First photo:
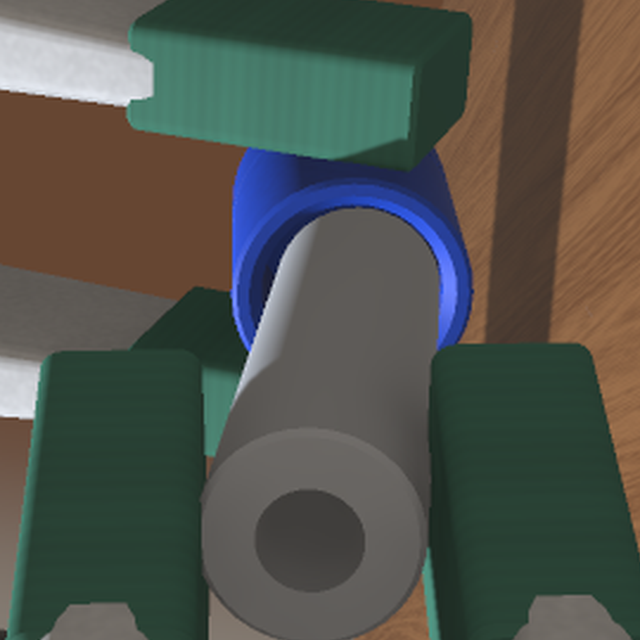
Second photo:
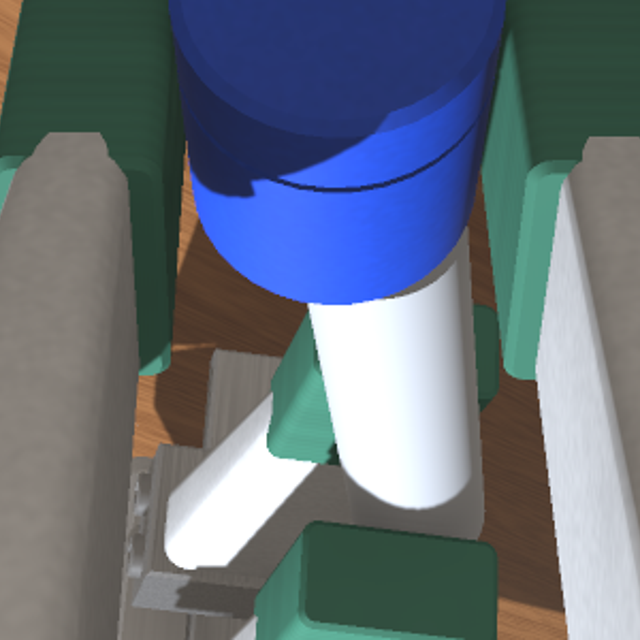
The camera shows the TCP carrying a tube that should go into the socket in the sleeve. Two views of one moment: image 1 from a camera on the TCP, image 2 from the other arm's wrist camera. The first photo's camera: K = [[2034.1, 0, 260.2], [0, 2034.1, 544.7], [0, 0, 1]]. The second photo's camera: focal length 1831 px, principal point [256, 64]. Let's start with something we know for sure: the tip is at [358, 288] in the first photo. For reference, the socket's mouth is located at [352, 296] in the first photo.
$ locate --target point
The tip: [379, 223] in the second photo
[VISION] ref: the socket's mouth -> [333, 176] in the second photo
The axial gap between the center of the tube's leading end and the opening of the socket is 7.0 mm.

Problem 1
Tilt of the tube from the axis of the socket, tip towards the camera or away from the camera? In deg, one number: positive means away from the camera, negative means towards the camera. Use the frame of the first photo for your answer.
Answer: 7
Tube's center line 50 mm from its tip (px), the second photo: [417, 507]
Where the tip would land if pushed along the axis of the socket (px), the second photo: [382, 178]

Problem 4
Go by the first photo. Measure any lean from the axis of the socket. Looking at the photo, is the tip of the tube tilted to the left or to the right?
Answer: To the right.
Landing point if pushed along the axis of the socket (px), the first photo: [353, 256]
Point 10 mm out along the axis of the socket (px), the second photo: [332, 239]
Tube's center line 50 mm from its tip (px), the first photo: [310, 536]

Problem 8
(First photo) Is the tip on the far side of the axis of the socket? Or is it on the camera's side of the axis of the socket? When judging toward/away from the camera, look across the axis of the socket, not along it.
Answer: Camera's side

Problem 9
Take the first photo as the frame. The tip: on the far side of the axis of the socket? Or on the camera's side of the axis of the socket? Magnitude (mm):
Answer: Camera's side, 3 mm
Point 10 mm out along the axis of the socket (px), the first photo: [359, 344]

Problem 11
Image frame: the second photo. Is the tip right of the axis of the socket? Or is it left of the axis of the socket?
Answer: Right

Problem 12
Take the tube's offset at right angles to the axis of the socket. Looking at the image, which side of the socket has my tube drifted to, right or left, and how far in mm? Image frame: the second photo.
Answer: Right, 3 mm
